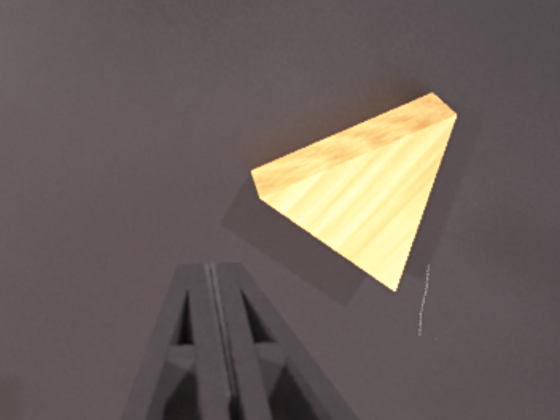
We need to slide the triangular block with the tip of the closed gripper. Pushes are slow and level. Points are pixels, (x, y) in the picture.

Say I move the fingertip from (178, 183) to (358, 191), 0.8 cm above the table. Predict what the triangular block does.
It slides along with almost no turn.
